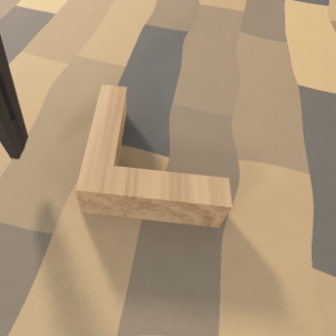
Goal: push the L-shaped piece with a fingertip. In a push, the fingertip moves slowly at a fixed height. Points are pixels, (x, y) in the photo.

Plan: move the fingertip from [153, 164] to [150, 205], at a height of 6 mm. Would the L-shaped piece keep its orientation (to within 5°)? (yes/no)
no
